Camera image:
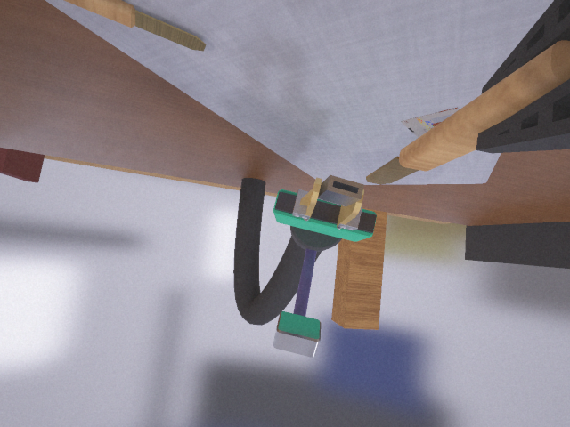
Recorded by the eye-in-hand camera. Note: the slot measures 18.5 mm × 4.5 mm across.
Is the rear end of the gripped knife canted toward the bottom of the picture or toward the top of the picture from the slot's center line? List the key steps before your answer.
Leading end at [373, 182]
50 mm back along its center line: [416, 158]
If it were straight, that would be at [422, 154]
The difference has a component of 4.5 px toward the bottom of the picture
At about 2.21 px/mm, that's 4.5 / 2.21 = 2.0 mm
Its rear end leans asin(2.0 / 50) = 2° that way, so its leading end points toward the top of the picture
So: down
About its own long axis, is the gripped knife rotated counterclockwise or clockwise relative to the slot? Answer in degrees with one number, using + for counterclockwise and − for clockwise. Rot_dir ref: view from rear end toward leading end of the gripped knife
5
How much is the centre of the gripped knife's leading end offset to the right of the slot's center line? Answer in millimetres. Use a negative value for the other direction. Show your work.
Leading end at [373, 182], slot at [345, 187]
Gap along the axis ≈ 25.1 mm
Pushed straight in, it lands at [358, 191]
Its miss has a component of 12.5 px right
Scale that way ≈ 1.38 px/mm
Offset = 12.5 / 1.38 = 9.1 mm
So: 9.1
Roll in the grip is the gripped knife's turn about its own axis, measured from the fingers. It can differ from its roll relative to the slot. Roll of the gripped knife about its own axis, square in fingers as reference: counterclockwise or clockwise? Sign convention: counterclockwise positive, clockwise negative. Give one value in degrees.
0
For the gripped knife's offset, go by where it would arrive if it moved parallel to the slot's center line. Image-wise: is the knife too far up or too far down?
Too far down
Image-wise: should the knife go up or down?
Up
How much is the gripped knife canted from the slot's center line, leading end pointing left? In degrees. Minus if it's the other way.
-3
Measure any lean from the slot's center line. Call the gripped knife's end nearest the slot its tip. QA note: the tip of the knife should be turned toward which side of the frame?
Left
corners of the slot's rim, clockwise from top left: [333, 180], [358, 187], [357, 193], [332, 186]
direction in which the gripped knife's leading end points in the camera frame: [-0.07, 0.10, 0.99]
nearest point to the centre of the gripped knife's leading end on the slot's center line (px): [359, 177]
